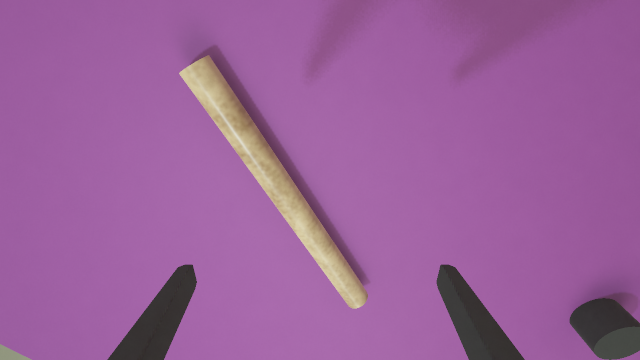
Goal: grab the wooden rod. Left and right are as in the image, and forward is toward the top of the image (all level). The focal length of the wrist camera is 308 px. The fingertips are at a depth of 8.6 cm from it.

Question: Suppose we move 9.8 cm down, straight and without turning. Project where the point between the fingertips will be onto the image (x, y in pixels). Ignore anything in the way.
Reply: (317, 146)

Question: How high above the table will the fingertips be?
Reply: 0.6 cm

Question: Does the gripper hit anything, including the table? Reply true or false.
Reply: true

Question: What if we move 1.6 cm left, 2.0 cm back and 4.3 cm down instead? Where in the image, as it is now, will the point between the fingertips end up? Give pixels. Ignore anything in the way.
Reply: (280, 236)

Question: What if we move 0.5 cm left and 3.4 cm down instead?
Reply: (304, 208)

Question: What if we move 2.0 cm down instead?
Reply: (317, 229)

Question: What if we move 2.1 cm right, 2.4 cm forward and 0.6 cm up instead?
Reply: (408, 214)

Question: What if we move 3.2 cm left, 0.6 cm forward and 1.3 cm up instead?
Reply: (178, 298)

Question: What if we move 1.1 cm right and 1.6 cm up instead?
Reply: (362, 323)

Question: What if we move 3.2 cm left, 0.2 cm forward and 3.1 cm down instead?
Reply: (230, 206)
